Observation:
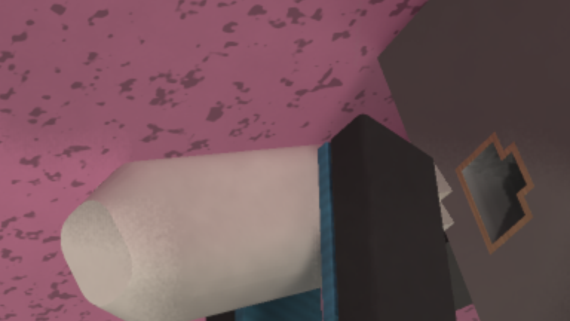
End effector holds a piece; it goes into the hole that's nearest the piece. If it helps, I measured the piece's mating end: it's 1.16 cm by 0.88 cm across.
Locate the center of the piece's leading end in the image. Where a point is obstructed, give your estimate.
[412, 198]

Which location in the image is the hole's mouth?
[492, 192]

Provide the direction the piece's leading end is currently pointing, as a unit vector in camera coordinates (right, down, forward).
[0.60, 0.02, 0.80]

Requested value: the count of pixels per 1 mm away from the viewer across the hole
5.3

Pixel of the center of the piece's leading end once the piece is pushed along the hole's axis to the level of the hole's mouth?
[492, 210]

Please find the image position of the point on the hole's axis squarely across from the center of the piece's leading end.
[413, 179]

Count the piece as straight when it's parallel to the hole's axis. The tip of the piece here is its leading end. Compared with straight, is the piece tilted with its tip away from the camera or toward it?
It's tilted with its tip away from the camera.

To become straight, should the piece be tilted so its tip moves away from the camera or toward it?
It should be tilted so its tip moves toward the camera.

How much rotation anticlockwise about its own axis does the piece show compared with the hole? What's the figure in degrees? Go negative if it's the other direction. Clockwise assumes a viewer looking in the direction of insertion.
-1

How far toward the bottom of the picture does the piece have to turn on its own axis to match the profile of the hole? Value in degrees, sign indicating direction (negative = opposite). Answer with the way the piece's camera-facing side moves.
-1

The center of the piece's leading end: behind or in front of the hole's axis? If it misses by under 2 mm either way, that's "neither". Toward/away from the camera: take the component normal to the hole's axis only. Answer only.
neither

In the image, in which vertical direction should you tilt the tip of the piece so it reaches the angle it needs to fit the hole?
Down
